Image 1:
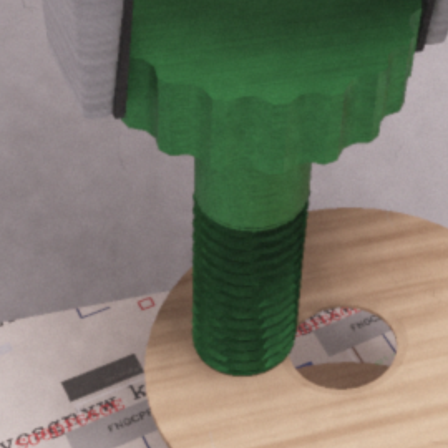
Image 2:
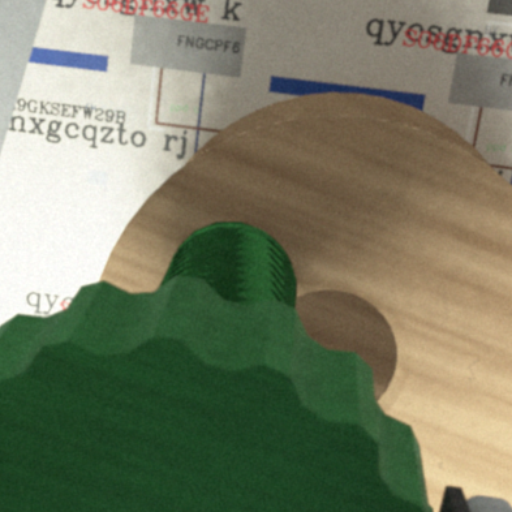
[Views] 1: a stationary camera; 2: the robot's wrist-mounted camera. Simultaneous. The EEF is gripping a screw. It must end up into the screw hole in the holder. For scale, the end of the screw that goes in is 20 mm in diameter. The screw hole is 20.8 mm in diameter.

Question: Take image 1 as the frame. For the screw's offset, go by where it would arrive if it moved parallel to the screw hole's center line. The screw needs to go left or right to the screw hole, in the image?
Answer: Right
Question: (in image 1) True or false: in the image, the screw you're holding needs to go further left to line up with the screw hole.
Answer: False
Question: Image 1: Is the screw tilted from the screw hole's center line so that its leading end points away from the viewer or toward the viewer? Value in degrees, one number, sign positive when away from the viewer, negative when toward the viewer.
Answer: 4
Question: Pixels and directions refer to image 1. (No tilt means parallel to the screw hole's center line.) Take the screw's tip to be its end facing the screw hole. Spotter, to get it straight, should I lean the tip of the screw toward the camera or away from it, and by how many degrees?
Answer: Toward the camera, 4°
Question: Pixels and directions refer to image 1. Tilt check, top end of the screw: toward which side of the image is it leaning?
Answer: Right
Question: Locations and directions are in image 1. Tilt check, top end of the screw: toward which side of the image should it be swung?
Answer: Left
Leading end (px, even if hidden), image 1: (244, 335)
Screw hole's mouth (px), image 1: (343, 342)
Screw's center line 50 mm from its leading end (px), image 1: (253, 157)
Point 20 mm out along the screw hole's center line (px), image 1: (345, 271)
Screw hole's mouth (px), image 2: (328, 358)
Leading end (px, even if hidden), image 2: (231, 283)
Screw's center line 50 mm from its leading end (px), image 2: (195, 423)
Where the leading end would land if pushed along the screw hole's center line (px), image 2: (232, 282)
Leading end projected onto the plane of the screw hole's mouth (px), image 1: (244, 339)
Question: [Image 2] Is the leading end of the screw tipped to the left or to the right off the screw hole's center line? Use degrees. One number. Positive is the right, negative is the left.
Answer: -1
